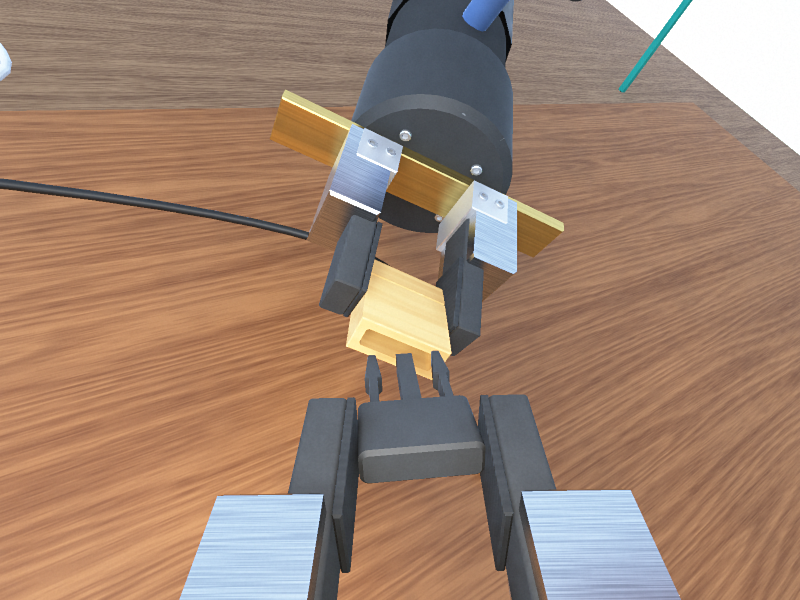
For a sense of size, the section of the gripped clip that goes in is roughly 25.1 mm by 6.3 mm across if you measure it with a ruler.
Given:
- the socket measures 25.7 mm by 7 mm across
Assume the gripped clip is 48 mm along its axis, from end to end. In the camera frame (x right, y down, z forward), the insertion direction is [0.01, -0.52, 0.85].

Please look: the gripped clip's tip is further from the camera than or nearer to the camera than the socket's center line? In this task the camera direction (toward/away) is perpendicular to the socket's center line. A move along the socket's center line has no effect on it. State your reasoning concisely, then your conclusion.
Tip at x=403, y=361, socket at x=398, y=350
Gap along the axis ≈ 3.5 mm
Pushed straight in, it lands at x=403, y=354
Its miss has a component of 4.0 px further from the camera
Scale that way ≈ 2.44 px/mm
Offset = 4.0 / 2.44 = 1.6 mm
Final answer: further

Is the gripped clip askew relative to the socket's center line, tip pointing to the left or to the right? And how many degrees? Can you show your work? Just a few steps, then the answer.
Tip at x=403, y=361
30 mm back along its center line: x=414, y=417
If it were straight, that would be at x=404, y=434
The difference has a component of 9.8 px to the right
At about 3.8 px/mm, that's 9.8 / 3.8 = 2.6 mm
Its tail end leans asin(2.6 / 30) = 5° that way, so its tip points to the left
Final answer: left, 5°

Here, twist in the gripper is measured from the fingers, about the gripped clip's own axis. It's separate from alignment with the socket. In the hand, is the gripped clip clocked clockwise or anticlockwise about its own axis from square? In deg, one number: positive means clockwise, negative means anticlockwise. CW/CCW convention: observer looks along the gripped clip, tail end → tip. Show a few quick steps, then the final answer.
Across its tip, its midline runs from x=368, y=364 to x=438, y=359
Square in the fingers, that would run from x=368, y=363 to x=438, y=359
So it's rolled about 0°
Final answer: 0

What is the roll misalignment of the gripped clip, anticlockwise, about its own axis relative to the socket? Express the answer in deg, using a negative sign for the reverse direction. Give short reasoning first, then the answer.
Across its tip, its midline runs from x=368, y=364 to x=438, y=359
Matched to the socket, that would run from x=371, y=348 to x=434, y=374
So it's rolled about 28° anticlockwise
Final answer: 28

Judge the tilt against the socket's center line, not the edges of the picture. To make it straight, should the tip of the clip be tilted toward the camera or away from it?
The tip should be tilted 11° toward the camera.

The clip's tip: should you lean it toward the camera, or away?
toward
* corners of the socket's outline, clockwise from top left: x=367, y=328, x=438, y=357, x=428, y=371, x=358, y=343
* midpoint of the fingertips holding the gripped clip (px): x=417, y=423
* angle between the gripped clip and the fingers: 12°
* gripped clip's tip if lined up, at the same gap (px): x=398, y=357
